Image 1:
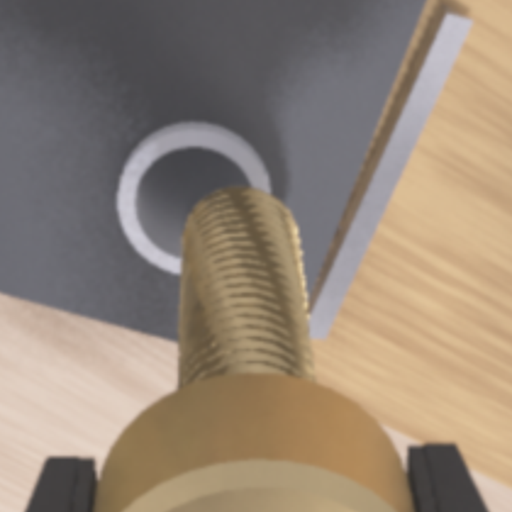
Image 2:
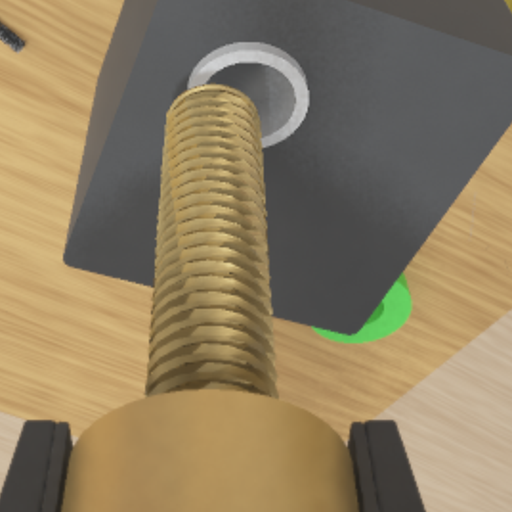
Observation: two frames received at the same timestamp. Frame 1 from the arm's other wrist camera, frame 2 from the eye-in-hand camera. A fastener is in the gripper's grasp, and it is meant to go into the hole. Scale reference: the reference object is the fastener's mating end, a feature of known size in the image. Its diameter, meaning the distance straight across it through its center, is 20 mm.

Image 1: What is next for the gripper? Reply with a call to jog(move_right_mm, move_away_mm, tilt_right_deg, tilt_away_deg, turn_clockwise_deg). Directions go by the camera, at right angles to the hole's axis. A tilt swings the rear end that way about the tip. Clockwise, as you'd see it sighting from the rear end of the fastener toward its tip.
jog(-7.7, -1.9, 0, 0, 0)
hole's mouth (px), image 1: (195, 205)
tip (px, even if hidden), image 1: (239, 238)
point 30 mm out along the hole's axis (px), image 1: (192, 282)
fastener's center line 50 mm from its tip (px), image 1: (247, 389)
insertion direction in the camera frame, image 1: [-0.03, -0.61, 0.79]
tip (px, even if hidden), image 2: (213, 119)
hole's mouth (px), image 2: (247, 102)
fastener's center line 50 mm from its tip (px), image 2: (211, 308)
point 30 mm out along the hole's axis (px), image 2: (253, 194)
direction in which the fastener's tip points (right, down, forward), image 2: [0.01, -0.60, 0.80]
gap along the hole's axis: 9.4 mm
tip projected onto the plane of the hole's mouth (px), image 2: (213, 93)
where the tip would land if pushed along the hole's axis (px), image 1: (239, 216)
